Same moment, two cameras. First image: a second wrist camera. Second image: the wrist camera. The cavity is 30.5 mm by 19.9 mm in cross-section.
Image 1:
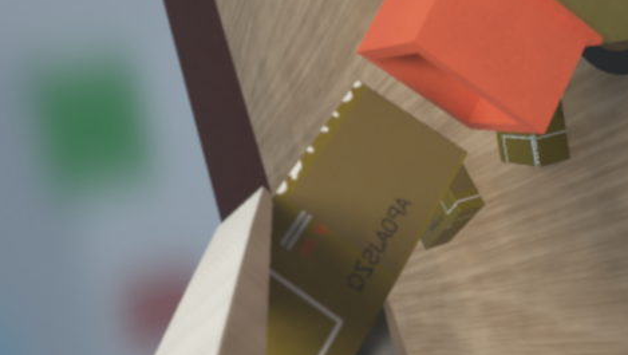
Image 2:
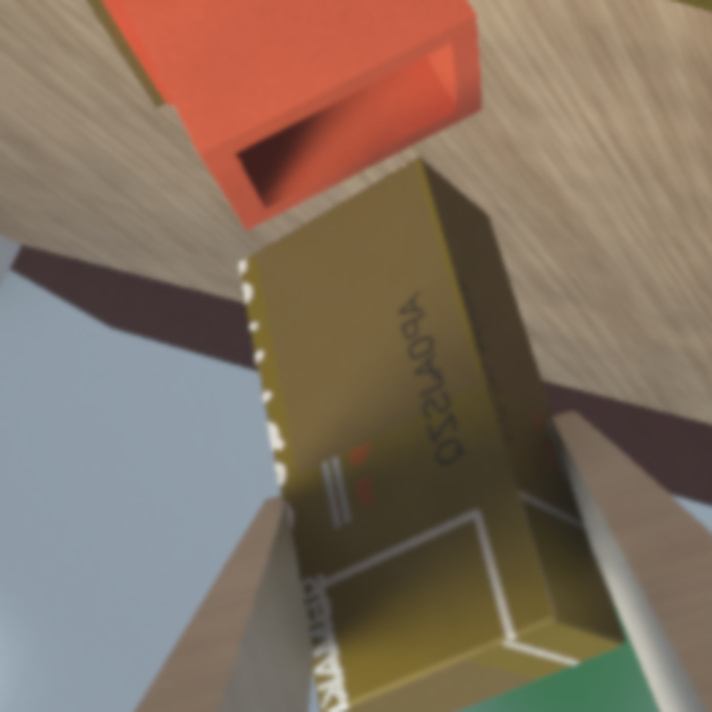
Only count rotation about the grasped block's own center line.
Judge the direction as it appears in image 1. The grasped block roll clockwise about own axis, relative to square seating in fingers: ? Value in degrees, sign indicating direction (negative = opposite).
-22.5
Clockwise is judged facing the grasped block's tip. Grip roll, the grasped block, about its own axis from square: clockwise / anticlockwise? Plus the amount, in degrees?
Clockwise, 22.5 degrees
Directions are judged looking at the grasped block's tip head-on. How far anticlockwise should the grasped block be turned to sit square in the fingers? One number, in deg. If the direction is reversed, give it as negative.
22.5
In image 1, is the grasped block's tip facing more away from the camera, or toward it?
Away
